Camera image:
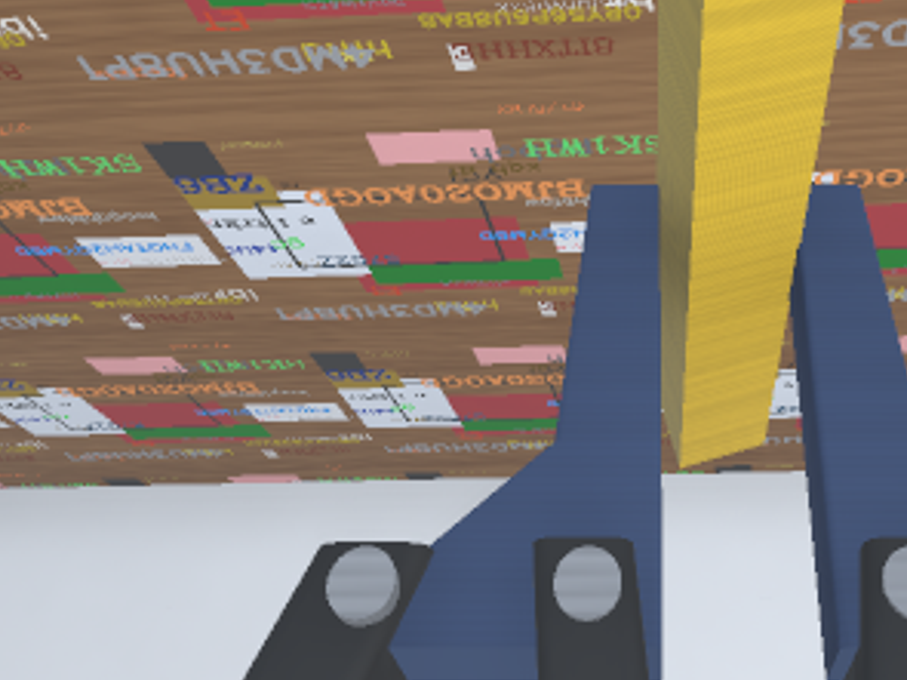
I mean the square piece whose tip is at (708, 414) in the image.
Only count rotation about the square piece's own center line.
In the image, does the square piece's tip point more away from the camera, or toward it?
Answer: Away

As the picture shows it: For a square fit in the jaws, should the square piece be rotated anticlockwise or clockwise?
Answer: Clockwise

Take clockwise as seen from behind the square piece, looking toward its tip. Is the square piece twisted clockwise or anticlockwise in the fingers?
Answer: Anticlockwise

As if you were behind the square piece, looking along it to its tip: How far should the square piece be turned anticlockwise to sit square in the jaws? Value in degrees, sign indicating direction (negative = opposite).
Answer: -16
